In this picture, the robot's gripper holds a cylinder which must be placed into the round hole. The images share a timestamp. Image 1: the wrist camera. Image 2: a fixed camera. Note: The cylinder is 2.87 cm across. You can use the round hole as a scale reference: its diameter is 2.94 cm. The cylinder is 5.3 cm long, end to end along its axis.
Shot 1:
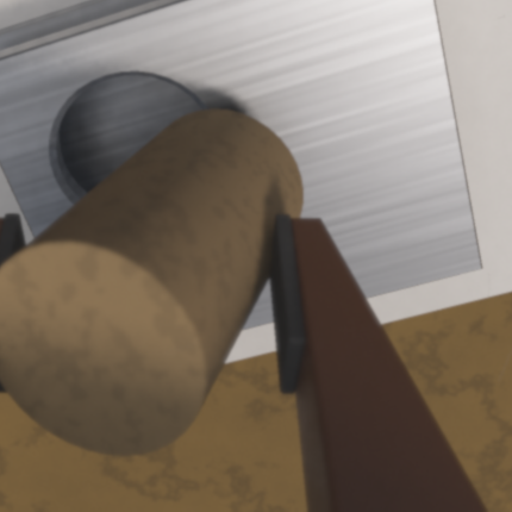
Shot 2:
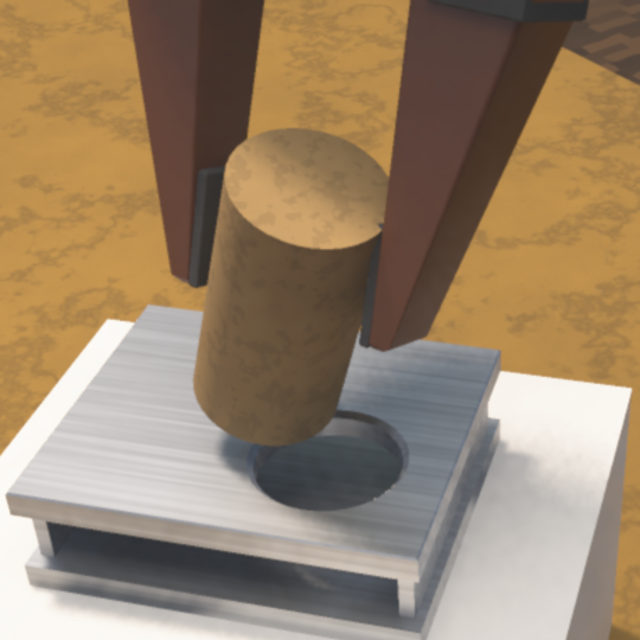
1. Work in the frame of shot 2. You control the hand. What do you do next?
Swing the cylinder's rear end 12° left and 16° away from the camera, pivoting on its tip. Move the cylinder 10.5 mm right and 11.4 mm towards the camera. Then guide it straight in.
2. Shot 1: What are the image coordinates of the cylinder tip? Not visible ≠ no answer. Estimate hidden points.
(221, 189)
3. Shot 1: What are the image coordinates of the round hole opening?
(135, 154)
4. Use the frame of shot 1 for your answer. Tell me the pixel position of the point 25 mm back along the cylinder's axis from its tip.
(171, 251)
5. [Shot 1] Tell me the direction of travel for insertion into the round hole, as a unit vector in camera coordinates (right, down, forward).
[0.00, -0.46, 0.89]
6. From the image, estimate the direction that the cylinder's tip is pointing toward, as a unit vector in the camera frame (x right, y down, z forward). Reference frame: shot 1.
[0.34, -0.37, 0.86]
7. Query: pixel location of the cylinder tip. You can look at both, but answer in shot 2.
(266, 387)
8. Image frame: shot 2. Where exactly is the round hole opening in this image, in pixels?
(327, 458)
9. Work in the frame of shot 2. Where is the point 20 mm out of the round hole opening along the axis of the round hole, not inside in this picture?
(320, 373)
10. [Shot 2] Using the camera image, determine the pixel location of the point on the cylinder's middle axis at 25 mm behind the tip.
(285, 300)
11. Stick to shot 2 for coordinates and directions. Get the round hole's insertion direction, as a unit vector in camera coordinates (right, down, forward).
[0.02, 0.77, 0.64]
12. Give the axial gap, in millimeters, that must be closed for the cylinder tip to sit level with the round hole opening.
10.1 mm
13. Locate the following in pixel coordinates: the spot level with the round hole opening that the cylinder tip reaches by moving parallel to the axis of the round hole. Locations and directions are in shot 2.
(271, 428)
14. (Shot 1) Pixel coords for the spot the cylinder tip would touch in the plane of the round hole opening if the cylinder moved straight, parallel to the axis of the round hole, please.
(219, 164)
